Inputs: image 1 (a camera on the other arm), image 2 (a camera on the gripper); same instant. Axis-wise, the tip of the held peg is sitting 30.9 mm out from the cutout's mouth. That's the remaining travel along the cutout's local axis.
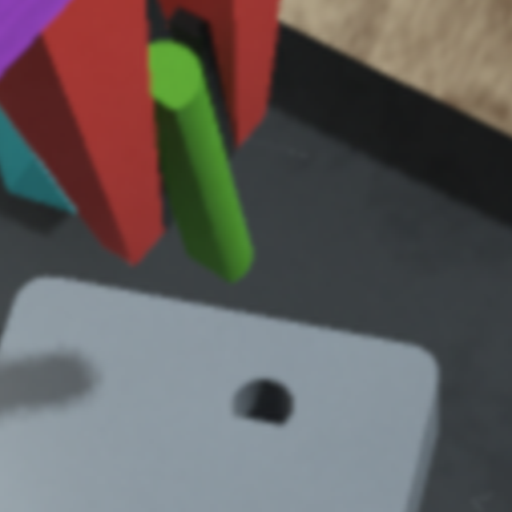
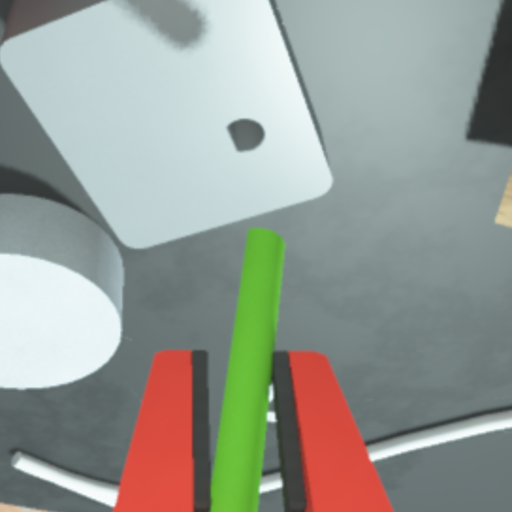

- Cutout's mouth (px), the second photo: (243, 136)
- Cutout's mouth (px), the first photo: (262, 404)
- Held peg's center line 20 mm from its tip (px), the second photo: (246, 356)
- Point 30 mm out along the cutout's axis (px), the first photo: (248, 276)

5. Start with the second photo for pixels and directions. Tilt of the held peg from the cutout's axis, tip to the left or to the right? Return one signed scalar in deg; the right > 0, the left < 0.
11
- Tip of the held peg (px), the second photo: (260, 243)
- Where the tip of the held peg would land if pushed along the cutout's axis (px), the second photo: (244, 118)

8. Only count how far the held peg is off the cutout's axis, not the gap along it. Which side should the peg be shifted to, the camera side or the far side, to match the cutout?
The far side, 3.9 mm.

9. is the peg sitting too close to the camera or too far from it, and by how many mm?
too close to the camera, 3.9 mm
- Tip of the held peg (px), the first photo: (219, 255)

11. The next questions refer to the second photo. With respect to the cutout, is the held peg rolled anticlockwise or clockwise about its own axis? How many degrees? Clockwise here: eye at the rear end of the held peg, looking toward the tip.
22° clockwise

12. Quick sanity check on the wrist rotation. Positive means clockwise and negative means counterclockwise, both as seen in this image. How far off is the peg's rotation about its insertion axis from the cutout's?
22°
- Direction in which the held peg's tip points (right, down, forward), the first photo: [0.04, 0.30, 0.95]
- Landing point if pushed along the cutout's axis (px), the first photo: (236, 389)
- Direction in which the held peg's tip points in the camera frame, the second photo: [0.17, -0.76, 0.62]

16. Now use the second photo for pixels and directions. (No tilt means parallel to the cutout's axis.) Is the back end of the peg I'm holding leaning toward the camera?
No.

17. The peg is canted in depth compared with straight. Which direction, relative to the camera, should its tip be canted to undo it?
Away from the camera
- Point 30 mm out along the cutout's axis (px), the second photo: (258, 257)
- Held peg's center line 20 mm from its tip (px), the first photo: (197, 186)
